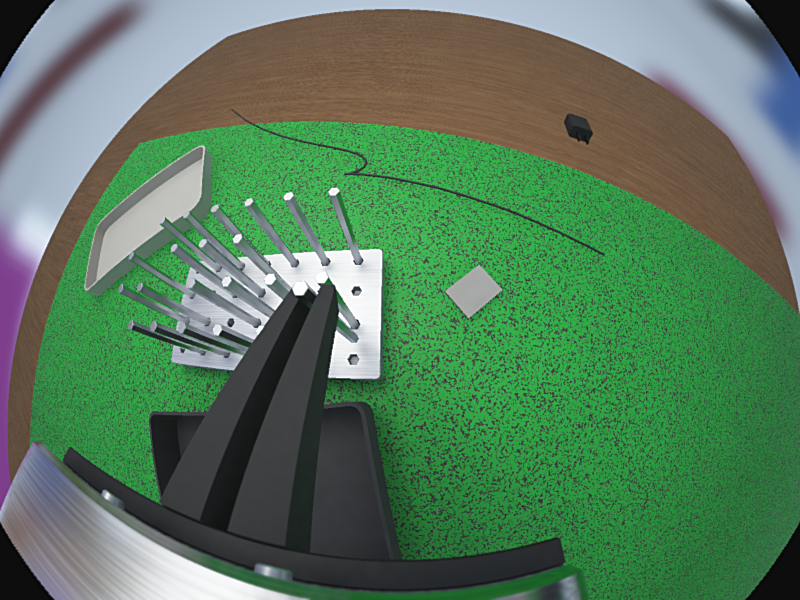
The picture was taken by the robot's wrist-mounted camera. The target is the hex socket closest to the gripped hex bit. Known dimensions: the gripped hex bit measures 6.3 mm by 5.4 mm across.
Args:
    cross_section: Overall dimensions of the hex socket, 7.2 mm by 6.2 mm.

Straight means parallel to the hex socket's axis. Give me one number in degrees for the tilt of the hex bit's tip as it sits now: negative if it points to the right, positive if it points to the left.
-2°

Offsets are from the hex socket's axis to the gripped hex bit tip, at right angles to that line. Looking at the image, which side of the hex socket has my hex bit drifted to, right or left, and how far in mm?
Right, 2.6 mm

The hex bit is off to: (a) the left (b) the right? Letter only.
b

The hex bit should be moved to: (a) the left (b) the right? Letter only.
a

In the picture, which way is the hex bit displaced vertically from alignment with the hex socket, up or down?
Up

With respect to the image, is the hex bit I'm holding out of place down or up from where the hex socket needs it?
up

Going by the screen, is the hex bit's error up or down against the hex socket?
The error is up on the screen.
